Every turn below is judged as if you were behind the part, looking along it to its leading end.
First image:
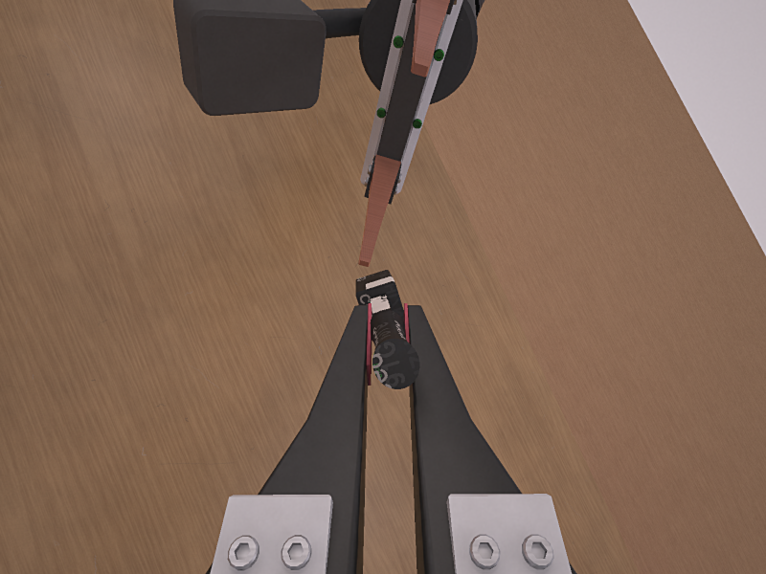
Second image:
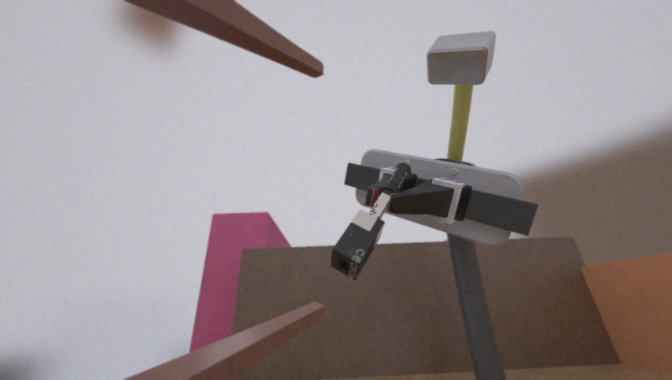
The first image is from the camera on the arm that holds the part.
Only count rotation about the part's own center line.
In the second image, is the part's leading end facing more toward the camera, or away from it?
toward
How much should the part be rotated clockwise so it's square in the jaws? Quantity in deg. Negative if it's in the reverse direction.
17
